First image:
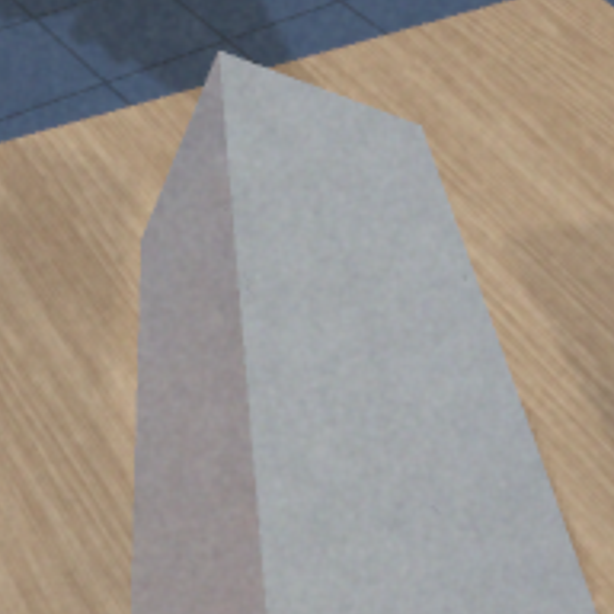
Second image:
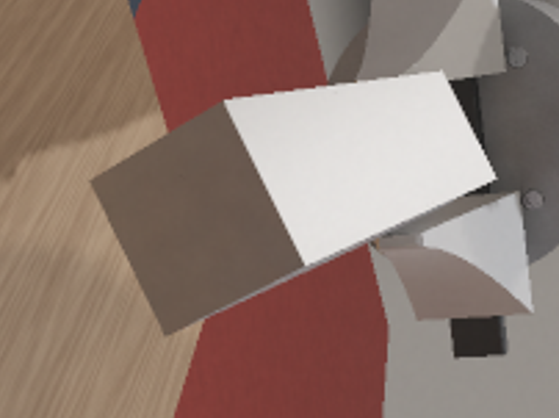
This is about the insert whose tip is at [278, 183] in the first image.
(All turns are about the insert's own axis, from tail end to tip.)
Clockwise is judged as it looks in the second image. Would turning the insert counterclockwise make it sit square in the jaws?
no
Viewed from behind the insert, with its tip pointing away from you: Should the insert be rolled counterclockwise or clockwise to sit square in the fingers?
counterclockwise
